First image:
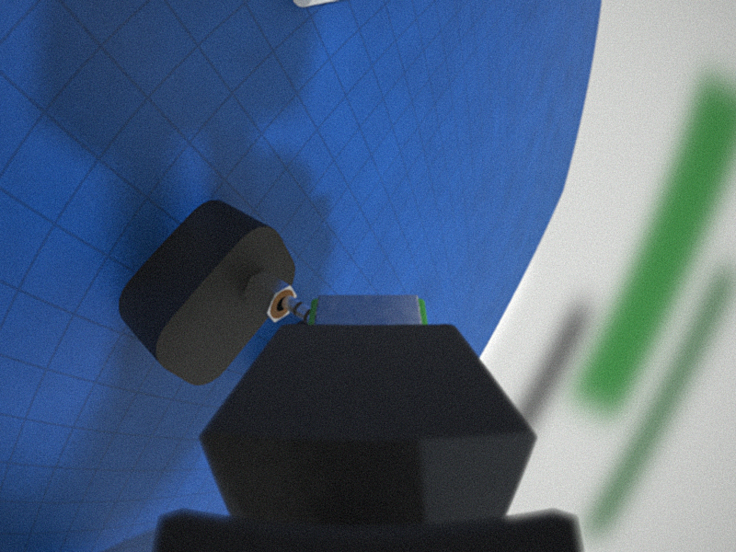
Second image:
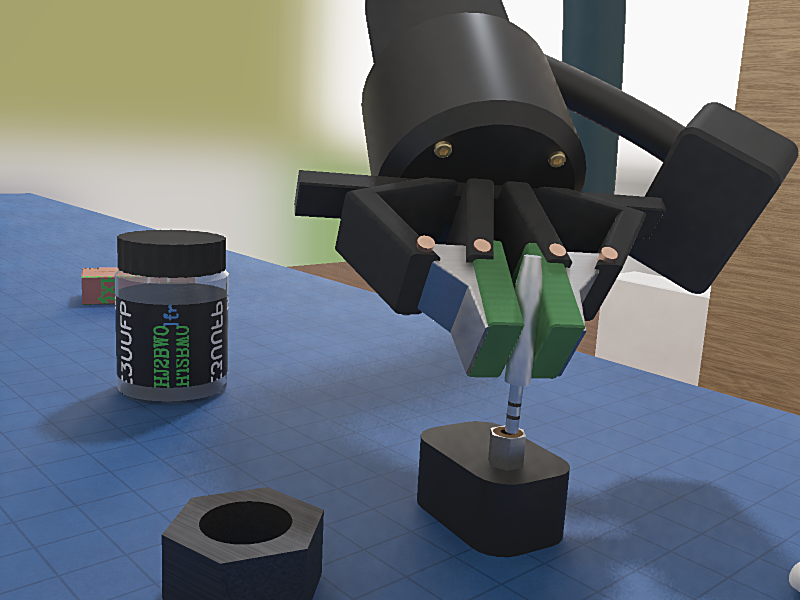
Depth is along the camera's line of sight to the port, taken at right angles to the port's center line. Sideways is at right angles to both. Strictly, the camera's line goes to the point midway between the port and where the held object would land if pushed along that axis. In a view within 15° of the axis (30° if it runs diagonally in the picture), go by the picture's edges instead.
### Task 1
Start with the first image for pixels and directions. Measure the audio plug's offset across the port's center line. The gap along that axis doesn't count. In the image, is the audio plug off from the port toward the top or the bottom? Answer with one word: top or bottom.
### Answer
top
